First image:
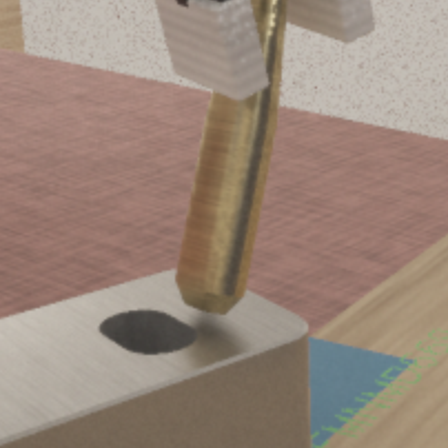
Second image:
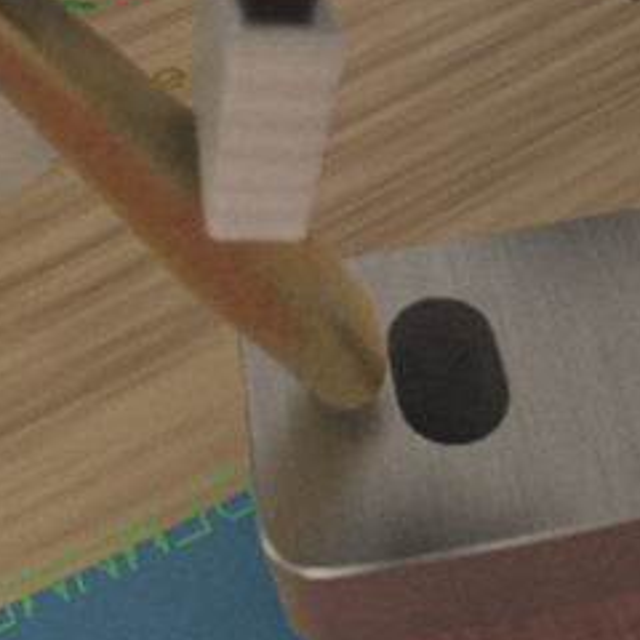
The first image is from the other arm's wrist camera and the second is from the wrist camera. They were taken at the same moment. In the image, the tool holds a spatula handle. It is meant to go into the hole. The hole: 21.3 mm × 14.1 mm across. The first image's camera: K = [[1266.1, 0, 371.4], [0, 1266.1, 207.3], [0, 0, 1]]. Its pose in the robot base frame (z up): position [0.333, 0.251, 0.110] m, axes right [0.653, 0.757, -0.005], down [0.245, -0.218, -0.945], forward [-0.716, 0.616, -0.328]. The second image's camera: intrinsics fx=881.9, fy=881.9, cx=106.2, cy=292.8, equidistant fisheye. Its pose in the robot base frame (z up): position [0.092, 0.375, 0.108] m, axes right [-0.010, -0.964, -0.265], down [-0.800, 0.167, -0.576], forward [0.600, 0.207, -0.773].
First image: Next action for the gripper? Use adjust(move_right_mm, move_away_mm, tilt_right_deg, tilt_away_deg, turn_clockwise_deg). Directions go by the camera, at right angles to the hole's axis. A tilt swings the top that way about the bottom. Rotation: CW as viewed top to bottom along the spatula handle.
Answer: adjust(-10.7, -3.6, -14, -15, 0)

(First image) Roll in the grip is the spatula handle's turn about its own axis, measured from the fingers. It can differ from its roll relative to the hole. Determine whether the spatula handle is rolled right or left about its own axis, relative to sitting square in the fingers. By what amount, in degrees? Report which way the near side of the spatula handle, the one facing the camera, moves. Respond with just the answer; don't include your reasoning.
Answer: 4° right
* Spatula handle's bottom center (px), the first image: (205, 308)
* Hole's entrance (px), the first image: (147, 331)
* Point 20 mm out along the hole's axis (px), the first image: (140, 228)
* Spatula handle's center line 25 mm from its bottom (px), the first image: (230, 177)
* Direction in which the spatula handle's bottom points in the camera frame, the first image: [-0.19, 0.98, 0.03]
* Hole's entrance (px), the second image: (447, 367)
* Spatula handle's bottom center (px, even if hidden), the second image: (356, 357)
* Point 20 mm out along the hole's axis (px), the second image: (456, 270)
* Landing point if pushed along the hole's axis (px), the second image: (356, 365)
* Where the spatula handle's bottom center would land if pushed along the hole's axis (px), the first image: (205, 318)
